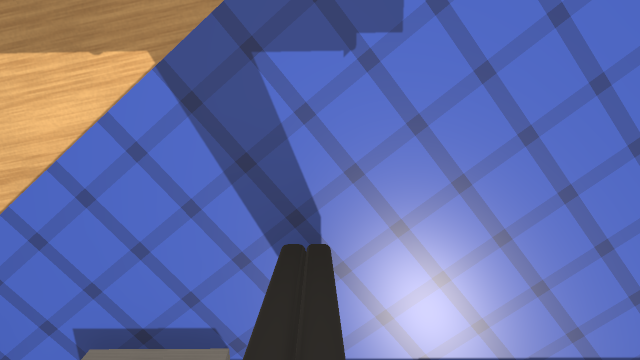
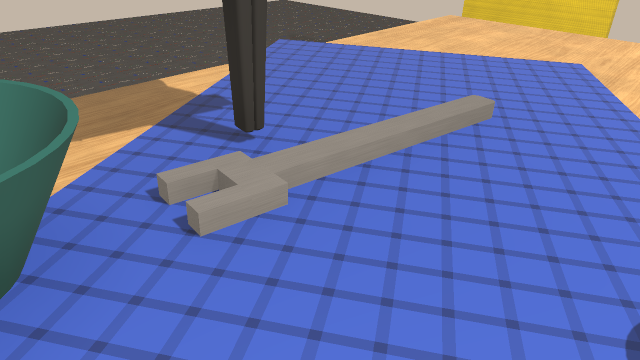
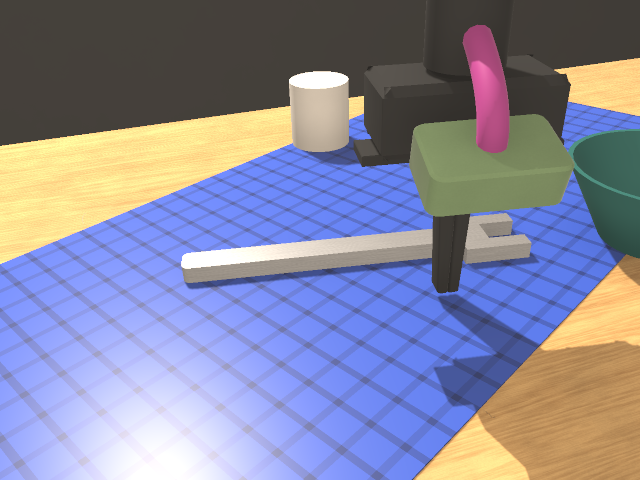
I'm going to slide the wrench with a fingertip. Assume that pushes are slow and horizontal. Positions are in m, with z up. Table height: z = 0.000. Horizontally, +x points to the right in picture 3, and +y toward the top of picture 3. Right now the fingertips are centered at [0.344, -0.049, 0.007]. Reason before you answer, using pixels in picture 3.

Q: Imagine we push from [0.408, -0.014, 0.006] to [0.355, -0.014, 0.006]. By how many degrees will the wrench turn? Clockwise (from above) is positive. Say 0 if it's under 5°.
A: Center of mass: [370, 249]
Path: [531, 256] to [452, 258]
Looking along the push, its line passes 0.015 m left of the center of mass.
The fingertip meets that side 82° from head-on, so it slides along it, and the force ends up near the center of mass.
Answer: 0
